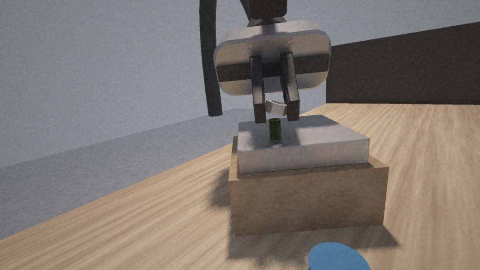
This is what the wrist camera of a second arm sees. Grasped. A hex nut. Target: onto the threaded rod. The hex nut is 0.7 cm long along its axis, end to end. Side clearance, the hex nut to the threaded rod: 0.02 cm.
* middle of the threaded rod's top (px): [274, 119]
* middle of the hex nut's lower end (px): [274, 113]
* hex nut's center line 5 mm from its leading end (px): [276, 105]
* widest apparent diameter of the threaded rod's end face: 12 px
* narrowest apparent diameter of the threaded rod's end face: 2 px
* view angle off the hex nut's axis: 81 degrees
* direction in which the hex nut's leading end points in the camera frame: [-0.23, 0.92, 0.31]
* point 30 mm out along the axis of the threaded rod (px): [271, 71]
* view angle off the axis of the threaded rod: 78 degrees
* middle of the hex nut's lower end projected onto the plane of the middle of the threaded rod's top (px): [275, 120]
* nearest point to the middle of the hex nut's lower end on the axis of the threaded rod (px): [274, 112]
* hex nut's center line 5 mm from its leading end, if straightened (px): [274, 105]
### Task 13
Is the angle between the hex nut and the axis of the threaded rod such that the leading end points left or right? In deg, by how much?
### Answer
19 degrees left
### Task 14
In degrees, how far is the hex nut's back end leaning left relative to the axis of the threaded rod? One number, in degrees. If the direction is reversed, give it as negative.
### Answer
-19
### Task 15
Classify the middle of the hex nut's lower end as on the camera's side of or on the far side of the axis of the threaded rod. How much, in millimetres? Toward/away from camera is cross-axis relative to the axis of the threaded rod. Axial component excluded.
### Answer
Unclear from this view: probably between 14 mm to the camera's side and 0 mm. I'd look again from closer, or from another side.
